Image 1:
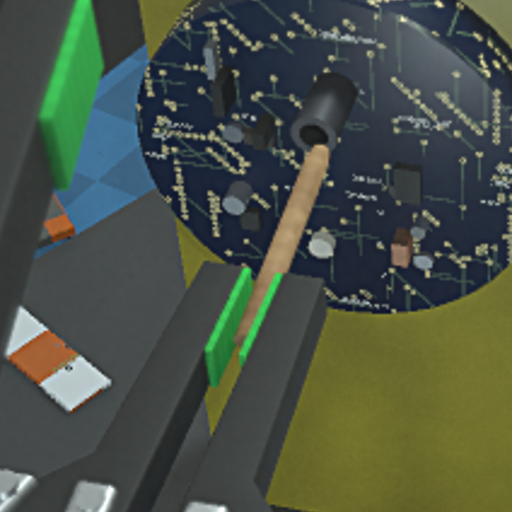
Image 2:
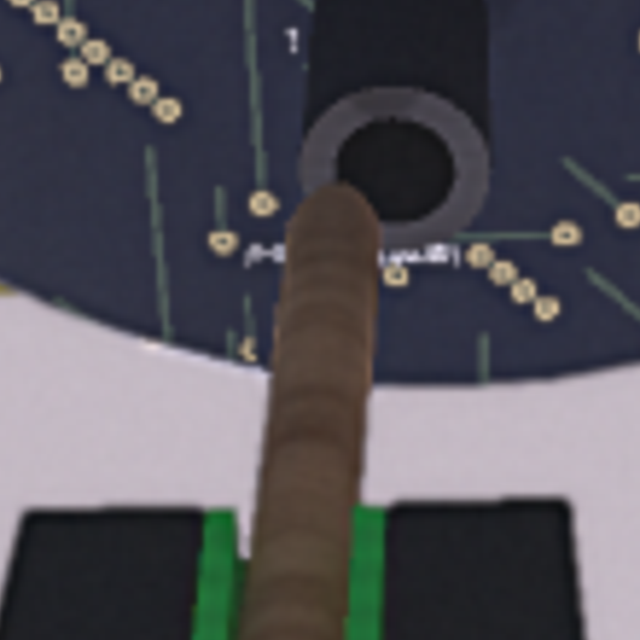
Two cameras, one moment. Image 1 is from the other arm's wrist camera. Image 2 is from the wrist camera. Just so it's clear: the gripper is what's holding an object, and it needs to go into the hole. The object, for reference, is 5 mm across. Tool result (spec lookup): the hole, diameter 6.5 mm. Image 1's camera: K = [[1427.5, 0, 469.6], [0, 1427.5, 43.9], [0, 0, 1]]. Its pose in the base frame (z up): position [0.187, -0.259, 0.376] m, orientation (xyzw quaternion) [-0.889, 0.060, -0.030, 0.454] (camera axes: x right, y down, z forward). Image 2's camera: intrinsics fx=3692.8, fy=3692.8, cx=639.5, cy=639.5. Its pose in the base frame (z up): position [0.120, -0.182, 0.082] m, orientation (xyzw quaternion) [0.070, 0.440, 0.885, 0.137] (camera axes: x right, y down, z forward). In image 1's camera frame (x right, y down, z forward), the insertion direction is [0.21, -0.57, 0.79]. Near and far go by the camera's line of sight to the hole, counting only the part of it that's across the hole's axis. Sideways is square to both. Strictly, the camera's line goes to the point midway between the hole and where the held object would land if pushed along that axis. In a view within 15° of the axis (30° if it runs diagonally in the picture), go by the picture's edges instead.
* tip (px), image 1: (321, 150)
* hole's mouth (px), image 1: (313, 136)
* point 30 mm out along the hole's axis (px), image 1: (268, 231)
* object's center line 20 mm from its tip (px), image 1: (293, 221)
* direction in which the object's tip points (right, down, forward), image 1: [0.20, -0.66, 0.72]
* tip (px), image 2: (337, 213)
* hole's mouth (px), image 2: (394, 171)
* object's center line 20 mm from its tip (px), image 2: (320, 385)
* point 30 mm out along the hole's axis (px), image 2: (382, 489)
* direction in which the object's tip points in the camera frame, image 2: [-0.03, -0.51, 0.86]
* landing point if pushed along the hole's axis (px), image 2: (339, 172)
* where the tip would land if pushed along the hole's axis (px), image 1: (327, 137)
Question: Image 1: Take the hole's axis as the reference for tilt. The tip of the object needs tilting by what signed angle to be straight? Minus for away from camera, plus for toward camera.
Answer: -6°
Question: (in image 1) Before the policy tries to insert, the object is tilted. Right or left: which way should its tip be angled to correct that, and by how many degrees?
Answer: Right, 3 degrees
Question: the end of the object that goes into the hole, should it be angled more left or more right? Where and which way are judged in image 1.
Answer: right
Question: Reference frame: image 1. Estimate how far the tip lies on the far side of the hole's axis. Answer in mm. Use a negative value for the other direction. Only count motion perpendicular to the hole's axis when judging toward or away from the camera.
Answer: -1
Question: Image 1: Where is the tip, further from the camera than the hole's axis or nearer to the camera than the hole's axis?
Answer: nearer
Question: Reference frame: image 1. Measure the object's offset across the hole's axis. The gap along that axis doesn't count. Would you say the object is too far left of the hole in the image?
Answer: No
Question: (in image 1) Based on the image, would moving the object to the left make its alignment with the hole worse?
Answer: No
